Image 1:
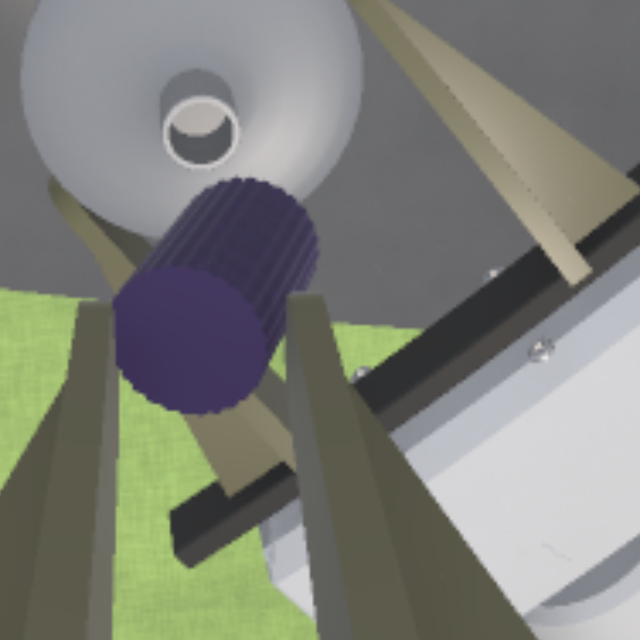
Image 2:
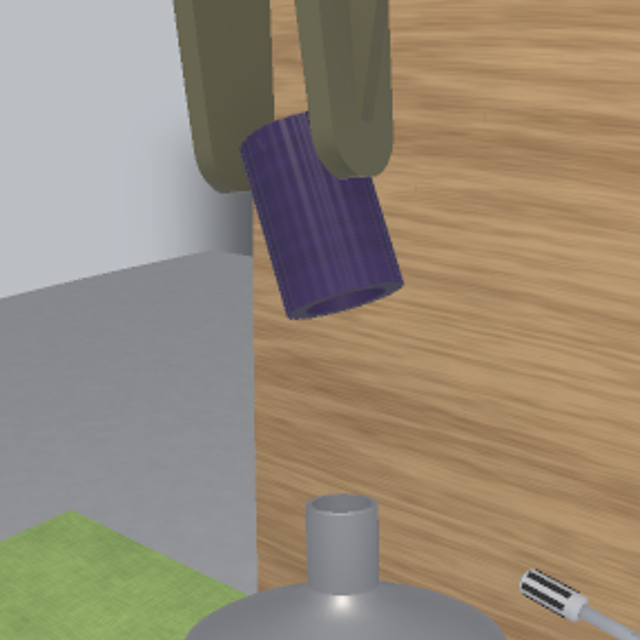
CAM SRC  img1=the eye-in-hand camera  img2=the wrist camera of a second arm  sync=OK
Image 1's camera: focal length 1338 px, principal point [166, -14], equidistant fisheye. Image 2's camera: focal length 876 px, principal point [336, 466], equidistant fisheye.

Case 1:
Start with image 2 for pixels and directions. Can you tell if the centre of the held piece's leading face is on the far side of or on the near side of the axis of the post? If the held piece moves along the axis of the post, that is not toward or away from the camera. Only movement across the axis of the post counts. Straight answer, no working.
near side
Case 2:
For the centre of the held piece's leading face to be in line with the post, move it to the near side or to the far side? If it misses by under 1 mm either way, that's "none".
far side
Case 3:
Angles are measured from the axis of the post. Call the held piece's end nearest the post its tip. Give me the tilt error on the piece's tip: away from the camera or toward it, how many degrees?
Toward the camera, 12°
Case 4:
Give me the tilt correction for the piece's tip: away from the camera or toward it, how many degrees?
Away from the camera, 12°
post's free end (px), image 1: [201, 133]
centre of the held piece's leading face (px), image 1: [248, 244]
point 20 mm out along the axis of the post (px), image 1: [209, 182]
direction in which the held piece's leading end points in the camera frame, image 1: [0.30, -0.21, 0.93]
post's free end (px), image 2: [341, 503]
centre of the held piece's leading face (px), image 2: [345, 301]
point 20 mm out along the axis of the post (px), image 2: [339, 379]
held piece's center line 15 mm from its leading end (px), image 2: [318, 208]
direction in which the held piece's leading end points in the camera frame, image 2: [0.27, 0.96, 0.02]
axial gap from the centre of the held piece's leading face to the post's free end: 3.26 cm
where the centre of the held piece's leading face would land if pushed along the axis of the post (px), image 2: [349, 512]
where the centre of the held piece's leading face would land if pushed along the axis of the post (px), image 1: [229, 155]
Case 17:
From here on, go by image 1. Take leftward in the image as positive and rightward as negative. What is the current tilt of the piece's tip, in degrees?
-19°
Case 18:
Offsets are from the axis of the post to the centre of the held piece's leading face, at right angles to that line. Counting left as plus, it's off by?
-3.5 mm
